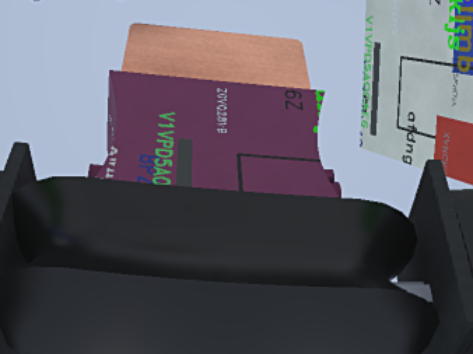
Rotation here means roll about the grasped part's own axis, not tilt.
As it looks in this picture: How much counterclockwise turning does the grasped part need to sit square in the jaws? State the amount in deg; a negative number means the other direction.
6

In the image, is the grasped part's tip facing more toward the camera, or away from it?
Away
